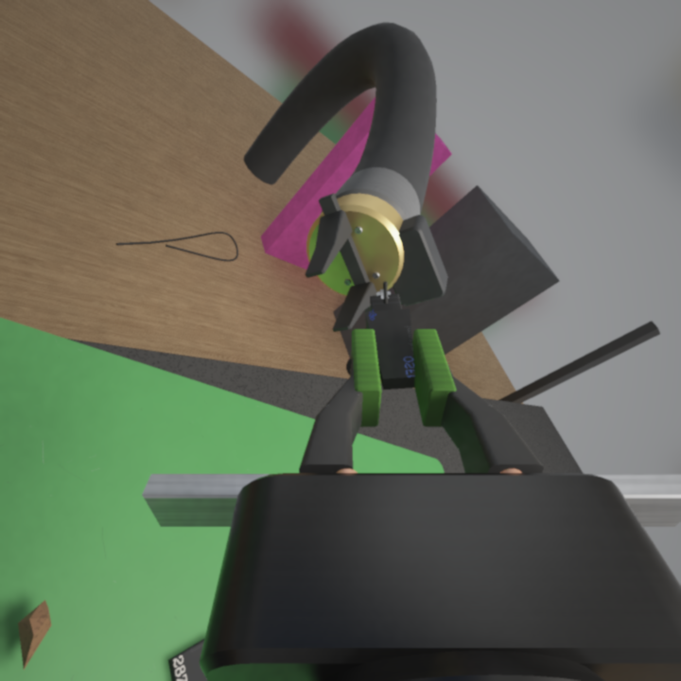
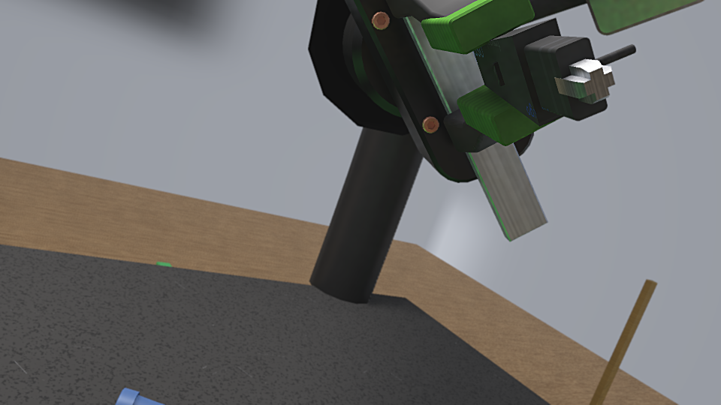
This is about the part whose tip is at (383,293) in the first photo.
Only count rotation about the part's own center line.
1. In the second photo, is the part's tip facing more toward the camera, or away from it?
toward
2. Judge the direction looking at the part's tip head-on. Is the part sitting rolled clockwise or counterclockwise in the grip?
clockwise
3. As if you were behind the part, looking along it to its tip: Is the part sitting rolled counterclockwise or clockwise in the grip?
counterclockwise
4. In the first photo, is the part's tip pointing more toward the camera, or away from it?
away
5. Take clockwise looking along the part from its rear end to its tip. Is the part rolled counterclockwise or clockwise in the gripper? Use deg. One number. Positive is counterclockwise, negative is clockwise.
5.3
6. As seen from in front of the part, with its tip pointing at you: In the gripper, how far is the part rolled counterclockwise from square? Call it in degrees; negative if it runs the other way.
-5.3
